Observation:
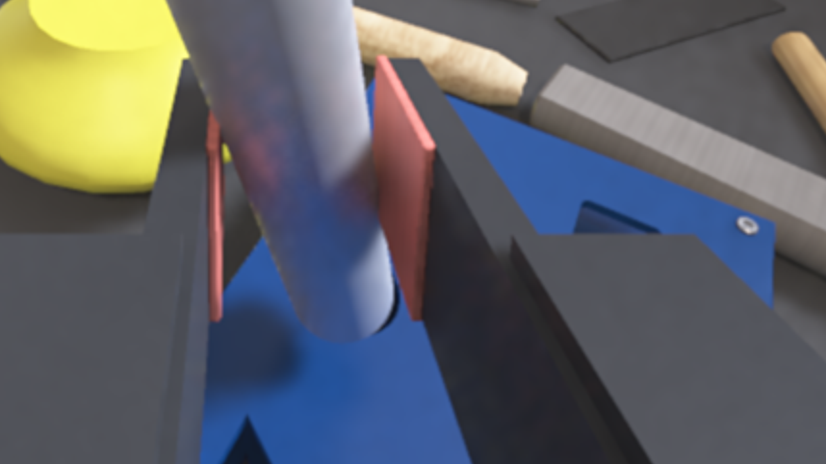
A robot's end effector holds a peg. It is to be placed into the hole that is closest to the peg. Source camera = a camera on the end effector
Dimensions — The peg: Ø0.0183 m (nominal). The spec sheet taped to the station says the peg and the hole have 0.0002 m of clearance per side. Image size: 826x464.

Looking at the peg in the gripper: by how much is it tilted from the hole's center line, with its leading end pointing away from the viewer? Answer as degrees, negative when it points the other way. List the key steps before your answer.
Leading end at (341, 291)
50 mm back along its center line: (302, 149)
If it were straight, that would be at (372, 86)
The difference has a component of 63.9 px toward the viewer
At about 5.19 px/mm, that's 63.9 / 5.19 = 12.3 mm
Its top leans asin(12.3 / 50) = 14° that way, so its leading end points away from the viewer
Answer: 14
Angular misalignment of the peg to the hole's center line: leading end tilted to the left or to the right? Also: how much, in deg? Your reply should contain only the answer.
Right, 9°
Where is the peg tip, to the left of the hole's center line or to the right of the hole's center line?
Left
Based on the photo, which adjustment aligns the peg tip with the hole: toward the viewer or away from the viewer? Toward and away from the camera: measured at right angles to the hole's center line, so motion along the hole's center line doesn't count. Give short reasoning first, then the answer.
Leading end at (341, 291), hole at (353, 291)
Gap along the axis ≈ 12.8 mm
Pushed straight in, it lands at (335, 330)
Its miss has a component of 42.8 px toward the viewer
Scale that way ≈ 4.7 px/mm
Offset = 42.8 / 4.7 = 9.1 mm
Answer: Away
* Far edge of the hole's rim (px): (359, 251)
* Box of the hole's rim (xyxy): [306, 250, 400, 336]
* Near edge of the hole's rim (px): (346, 334)
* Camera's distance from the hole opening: 16.0 cm
